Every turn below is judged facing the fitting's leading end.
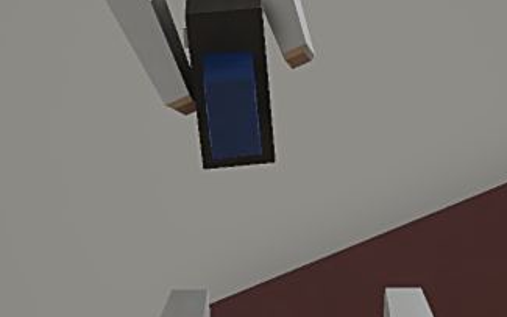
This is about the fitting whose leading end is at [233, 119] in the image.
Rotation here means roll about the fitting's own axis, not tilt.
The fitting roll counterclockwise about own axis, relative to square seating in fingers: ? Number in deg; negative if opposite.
-20
